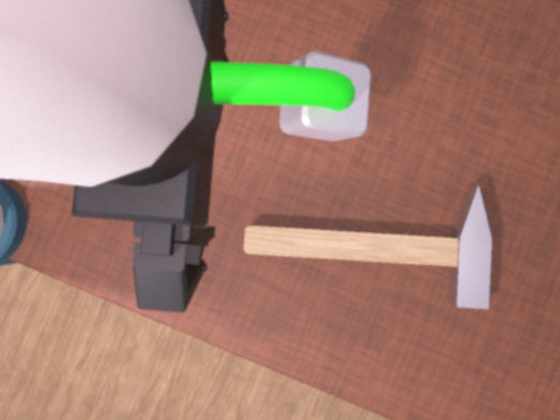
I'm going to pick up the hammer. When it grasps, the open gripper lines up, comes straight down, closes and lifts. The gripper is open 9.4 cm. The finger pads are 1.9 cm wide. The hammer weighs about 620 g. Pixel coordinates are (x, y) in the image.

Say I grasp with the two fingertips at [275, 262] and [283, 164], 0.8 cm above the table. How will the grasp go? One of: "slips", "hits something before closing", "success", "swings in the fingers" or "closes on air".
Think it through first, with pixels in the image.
Way in: clear.
The fingers overlap it by 1.3 cm from their tips.
Width at the pads: 2.8 cm
Once gripped, the pads press on it about 5° from head-on.
Weight: about 620 g
Center of mass: [457, 255], 16.9 cm horizontally from the middle of where it's gripped
That's more twist than the pads can resist.
Answer: swings in the fingers
